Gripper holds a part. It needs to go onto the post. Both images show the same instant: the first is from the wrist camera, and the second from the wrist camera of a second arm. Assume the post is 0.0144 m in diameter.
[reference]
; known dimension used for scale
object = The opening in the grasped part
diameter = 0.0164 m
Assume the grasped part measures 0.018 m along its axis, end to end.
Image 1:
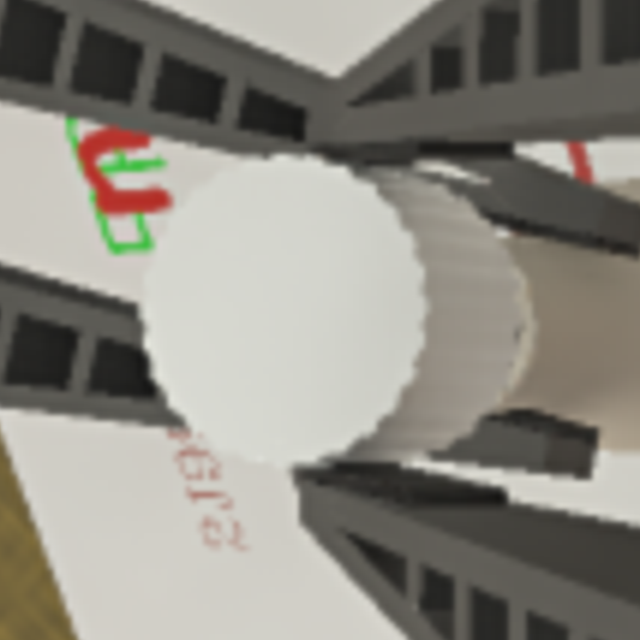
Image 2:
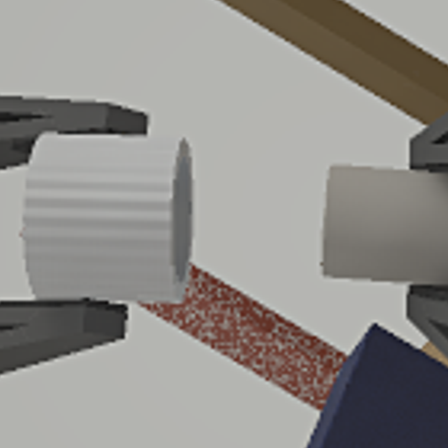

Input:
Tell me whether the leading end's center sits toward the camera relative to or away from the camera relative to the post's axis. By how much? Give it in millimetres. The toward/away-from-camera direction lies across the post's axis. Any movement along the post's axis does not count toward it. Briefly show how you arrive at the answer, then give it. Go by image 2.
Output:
Image 2: leading end at (182, 220), post at (325, 220)
Image 1: leading end at (385, 318), post at (451, 326)
Let g be the gap along the axis, d the offset away from image 2's camera, and s the offset downward in image 2
s ≈ 1.4 mm
In image 2 it looks 18.4 mm out along the axis: 1.0 g - 0.05 d = 18.4
In image 1 it looks 4.8 mm out along the axis: 0.37 g - 0.9 d - 0.23 s = 4.8
Solving: g = 18.5 mm, d = 1.9 mm
=> Away, 1.9 mm
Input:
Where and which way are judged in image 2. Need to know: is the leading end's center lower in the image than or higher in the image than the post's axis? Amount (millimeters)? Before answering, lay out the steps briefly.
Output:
Leading end at (182, 220), post at (325, 220)
Gap along the axis ≈ 18.5 mm
Pushed straight on, it lands at (325, 231)
Its miss has a component of 10.7 px down in the image
Scale that way ≈ 7.83 px/mm
Offset = 10.7 / 7.83 = 1.4 mm
=> Lower, 1.4 mm
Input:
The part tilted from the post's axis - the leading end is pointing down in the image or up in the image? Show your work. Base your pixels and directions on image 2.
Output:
Leading end at (182, 220)
10 mm back along its center line: (105, 217)
If it were straight, that would be at (105, 214)
The difference has a component of 3.9 px down in the image
At about 7.76 px/mm, that's 3.9 / 7.76 = 0.5 mm
Its rear end leans asin(0.5 / 10) = 3° that way, so its leading end points up in the image
=> Up
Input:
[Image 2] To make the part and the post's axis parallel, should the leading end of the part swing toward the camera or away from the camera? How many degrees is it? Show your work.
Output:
Leading end at (182, 220)
10 mm back along its center line: (105, 217)
If it were straight, that would be at (105, 214)
The difference has a component of 0.1 px toward the camera
At about 1.51 px/mm, that's 0.1 / 1.51 = 0.1 mm
Its rear end leans asin(0.1 / 10) = 1° that way, so its leading end points away from the camera
=> Toward, 1°
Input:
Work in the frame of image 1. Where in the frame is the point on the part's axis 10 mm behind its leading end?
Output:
(329, 313)
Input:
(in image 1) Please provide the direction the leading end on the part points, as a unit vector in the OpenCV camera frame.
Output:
[0.45, 0.06, 0.89]
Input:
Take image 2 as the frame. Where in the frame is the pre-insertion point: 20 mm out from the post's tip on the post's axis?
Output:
(169, 208)
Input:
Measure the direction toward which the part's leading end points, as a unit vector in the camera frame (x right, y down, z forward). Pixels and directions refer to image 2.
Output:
[1.00, 0.03, -0.03]
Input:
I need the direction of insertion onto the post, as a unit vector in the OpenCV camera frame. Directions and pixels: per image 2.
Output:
[1.00, 0.08, -0.04]
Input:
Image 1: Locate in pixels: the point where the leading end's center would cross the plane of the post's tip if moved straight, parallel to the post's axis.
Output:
(476, 314)
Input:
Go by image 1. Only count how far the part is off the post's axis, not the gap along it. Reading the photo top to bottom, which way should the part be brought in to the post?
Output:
Toward the bottom
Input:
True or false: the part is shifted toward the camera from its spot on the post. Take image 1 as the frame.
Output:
True
